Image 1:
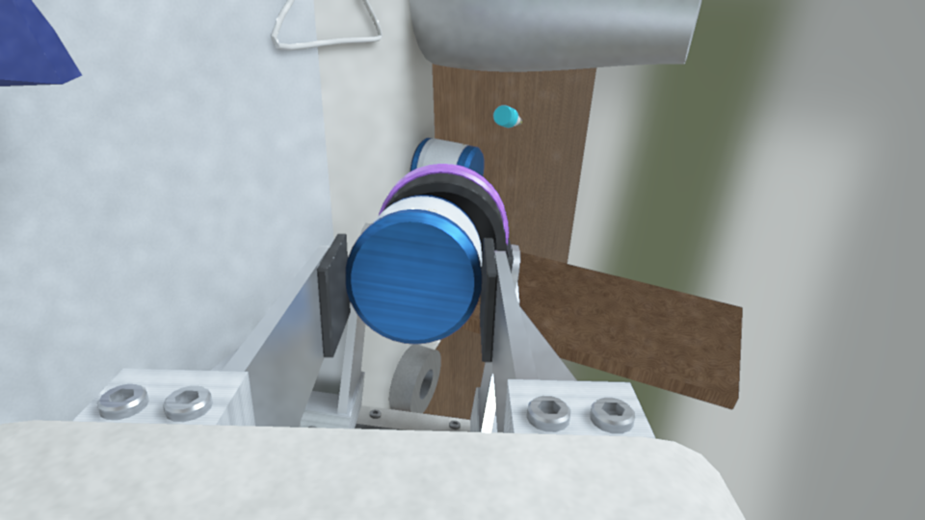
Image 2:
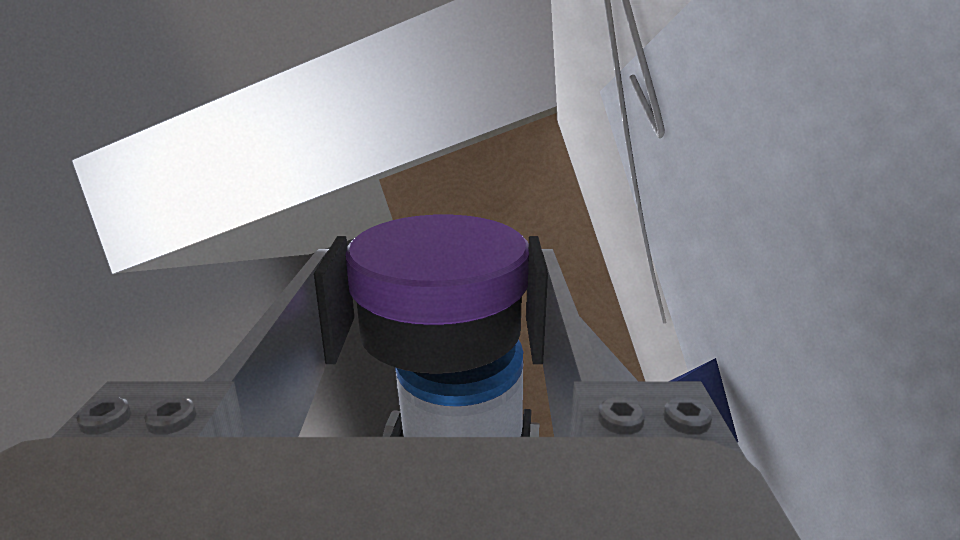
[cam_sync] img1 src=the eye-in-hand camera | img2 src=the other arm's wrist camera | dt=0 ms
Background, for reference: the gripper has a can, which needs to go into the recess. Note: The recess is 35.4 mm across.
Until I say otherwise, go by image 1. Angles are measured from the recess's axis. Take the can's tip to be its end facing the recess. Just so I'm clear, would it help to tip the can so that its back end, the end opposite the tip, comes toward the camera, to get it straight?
No
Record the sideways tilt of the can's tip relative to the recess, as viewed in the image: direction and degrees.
Right, 2°
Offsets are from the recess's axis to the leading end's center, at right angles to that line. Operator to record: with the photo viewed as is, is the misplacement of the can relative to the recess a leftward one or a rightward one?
Leftward
